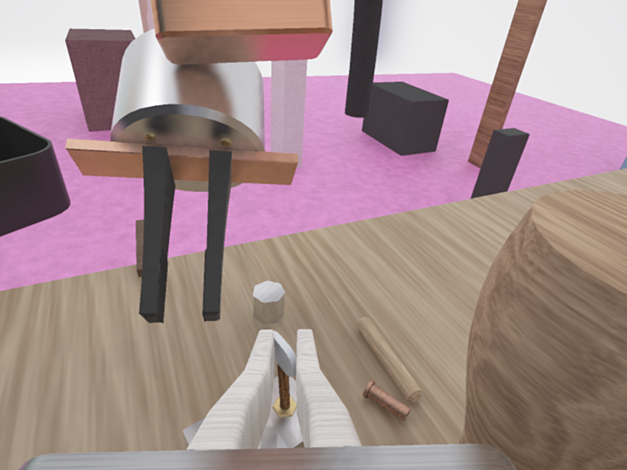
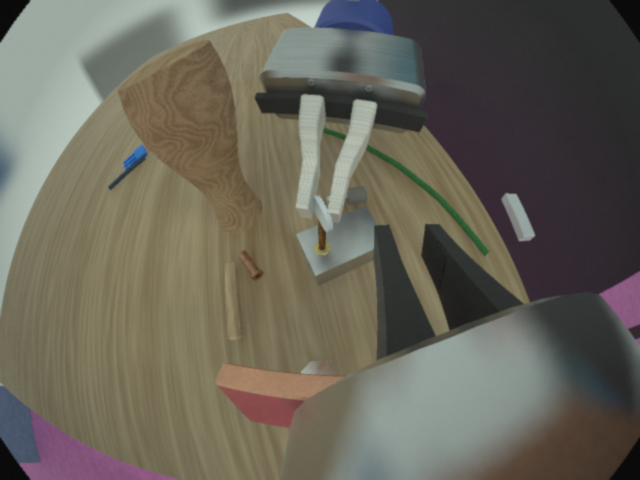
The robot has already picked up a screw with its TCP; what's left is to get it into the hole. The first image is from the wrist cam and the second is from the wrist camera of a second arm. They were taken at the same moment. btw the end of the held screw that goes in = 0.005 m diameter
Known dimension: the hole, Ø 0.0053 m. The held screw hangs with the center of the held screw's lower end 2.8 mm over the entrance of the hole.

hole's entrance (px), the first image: x=285, y=405
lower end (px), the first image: x=285, y=403
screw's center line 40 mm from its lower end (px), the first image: x=281, y=347
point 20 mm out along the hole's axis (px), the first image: x=286, y=379
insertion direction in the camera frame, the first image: [-0.07, 0.83, 0.55]
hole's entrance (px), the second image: x=322, y=247
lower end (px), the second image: x=322, y=243
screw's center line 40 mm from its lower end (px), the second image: x=322, y=208
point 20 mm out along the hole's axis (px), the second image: x=320, y=232
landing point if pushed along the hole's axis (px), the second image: x=322, y=245
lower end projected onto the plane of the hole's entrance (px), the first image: x=284, y=407

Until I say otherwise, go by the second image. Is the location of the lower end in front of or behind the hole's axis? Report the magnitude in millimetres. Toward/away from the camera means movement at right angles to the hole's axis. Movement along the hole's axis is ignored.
behind, 1.0 mm

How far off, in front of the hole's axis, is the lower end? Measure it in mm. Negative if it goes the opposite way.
-1.0

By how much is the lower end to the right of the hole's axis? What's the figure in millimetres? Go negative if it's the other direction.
0.3

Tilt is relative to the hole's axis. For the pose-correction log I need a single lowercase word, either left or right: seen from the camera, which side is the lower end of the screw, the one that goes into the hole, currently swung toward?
left

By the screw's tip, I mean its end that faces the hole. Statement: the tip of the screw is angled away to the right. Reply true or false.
false

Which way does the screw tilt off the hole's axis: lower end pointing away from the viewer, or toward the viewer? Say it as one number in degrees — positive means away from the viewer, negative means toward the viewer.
1
